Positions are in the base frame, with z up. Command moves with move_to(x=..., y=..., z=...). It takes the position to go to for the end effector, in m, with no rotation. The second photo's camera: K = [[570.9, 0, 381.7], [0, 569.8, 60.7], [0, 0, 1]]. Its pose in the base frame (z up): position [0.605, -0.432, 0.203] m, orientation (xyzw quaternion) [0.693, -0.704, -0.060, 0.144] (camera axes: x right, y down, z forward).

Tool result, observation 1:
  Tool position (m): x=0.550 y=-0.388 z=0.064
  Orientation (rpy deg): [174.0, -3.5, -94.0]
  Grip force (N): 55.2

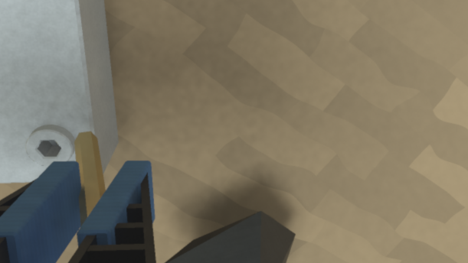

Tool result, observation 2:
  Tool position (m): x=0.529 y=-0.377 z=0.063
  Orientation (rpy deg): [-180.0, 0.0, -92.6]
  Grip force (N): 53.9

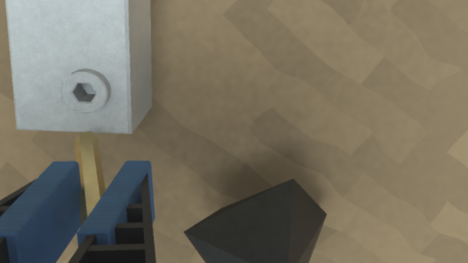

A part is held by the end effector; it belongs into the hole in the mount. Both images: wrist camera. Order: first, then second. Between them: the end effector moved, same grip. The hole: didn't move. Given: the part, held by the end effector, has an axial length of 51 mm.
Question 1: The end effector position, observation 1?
x=0.550 y=-0.388 z=0.064

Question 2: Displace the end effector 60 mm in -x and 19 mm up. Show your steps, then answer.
Now at x=0.529 y=-0.377 z=0.063
Move by x=-0.060 y=0.000 z=0.019
x: 0.529 - 0.060 = 0.469
y: -0.377 + 0.000 = -0.377
z: 0.063 + 0.019 = 0.082
So: move_to(x=0.469, y=-0.377, z=0.082)
